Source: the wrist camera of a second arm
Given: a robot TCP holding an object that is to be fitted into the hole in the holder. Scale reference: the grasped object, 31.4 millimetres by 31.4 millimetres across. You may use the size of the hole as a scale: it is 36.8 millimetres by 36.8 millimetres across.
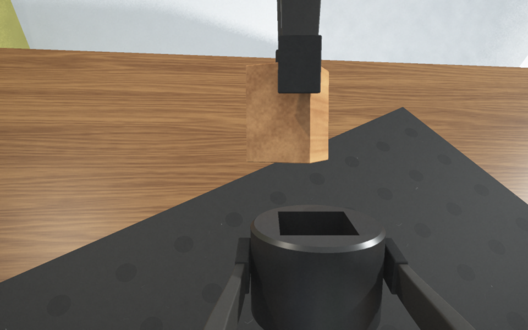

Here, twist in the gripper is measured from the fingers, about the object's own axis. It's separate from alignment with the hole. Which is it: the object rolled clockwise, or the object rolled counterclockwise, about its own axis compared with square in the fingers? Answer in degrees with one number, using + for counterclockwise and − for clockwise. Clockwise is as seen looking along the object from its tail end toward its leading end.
-24
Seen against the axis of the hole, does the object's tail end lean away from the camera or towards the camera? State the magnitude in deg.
away, 6°
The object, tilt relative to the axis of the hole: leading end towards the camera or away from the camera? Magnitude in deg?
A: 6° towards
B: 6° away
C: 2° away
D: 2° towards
A
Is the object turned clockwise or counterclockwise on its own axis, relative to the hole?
clockwise
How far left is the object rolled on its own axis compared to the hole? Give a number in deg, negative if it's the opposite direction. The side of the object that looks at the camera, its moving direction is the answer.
+24
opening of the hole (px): [314, 222]
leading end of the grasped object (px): [289, 160]
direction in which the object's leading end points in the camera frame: [0.00, 1.00, 0.07]
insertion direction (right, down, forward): [0.00, 0.98, 0.18]
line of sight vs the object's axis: 87°
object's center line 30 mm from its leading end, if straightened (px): [289, 99]
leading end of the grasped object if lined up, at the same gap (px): [316, 161]
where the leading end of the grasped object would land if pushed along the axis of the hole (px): [288, 222]
